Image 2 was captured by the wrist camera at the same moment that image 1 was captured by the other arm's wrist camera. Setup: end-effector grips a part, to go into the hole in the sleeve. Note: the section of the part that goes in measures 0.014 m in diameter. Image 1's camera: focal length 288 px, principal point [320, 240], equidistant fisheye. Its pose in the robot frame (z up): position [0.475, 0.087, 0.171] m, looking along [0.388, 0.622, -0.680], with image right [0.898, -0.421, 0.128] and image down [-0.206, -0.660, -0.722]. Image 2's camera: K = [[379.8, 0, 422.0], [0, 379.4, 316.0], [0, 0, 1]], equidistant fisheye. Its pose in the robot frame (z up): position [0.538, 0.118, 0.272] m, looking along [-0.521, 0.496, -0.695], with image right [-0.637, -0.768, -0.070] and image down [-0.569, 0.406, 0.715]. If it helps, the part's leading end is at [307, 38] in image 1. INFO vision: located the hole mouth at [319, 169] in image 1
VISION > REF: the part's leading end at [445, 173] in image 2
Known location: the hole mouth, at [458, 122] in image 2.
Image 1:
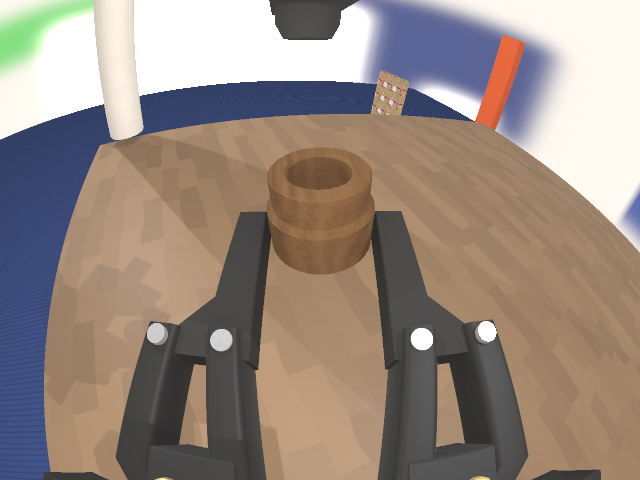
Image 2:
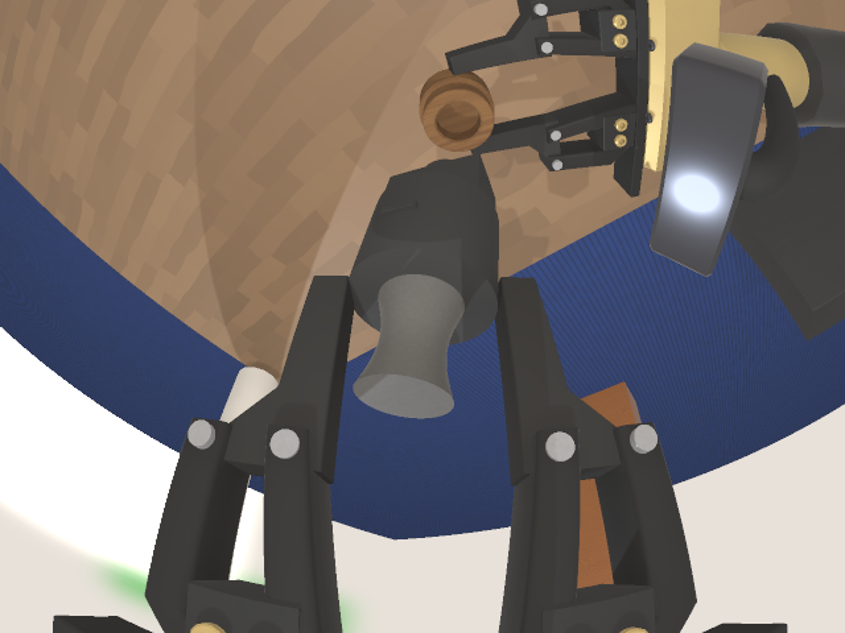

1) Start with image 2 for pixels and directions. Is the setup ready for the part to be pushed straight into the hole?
No. Swing the part's back end 8 deg right, pivoting on its tip. Shift the part 6 mm right and 3 mm towards the camera. Then push it straight in.
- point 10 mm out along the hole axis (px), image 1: [318, 131]
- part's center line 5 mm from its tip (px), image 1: [307, 17]
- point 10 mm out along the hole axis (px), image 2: [460, 134]
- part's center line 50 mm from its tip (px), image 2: [421, 303]
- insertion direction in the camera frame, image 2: [0.01, -0.81, 0.59]
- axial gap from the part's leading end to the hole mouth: 31 mm
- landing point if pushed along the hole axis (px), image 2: [442, 129]
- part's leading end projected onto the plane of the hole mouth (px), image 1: [312, 157]
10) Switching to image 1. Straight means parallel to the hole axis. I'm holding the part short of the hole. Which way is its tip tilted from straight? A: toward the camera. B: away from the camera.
A
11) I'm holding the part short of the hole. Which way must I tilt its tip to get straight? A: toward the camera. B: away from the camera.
B
